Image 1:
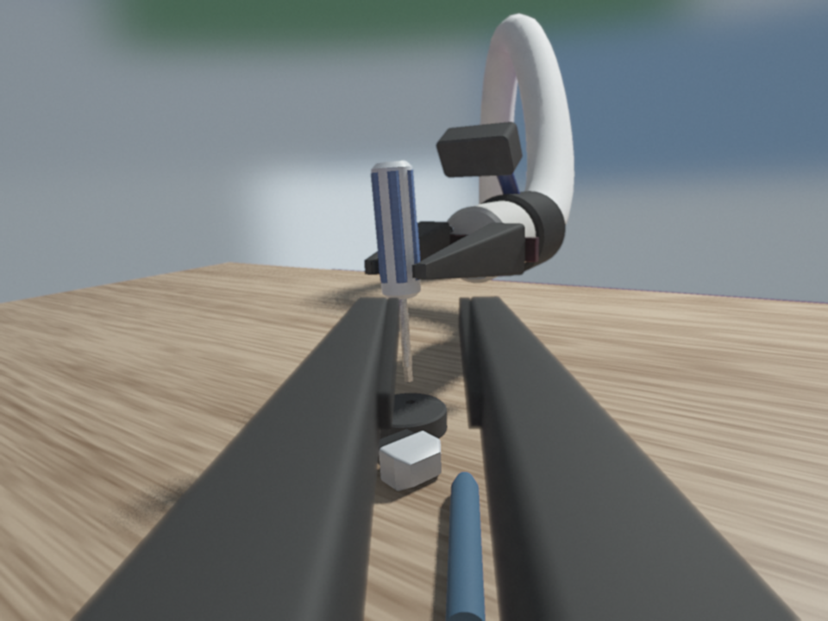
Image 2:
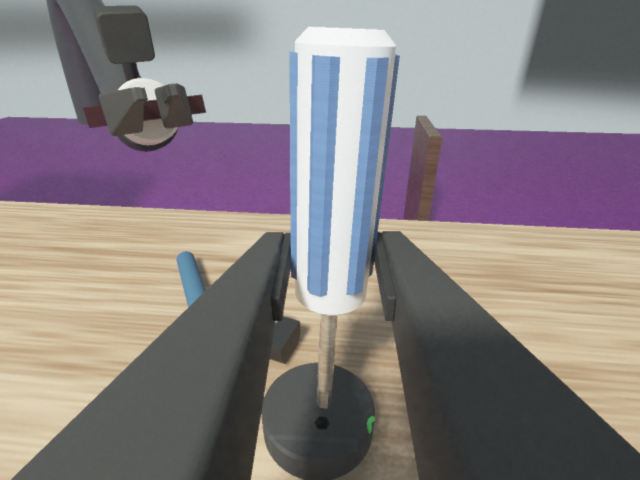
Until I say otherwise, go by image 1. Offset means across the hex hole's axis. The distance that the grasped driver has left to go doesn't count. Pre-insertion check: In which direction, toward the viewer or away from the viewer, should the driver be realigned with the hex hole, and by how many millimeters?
Toward the viewer, 0.8 mm

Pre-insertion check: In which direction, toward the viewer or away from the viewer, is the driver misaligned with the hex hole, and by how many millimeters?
Away from the viewer, 0.8 mm

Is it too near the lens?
No
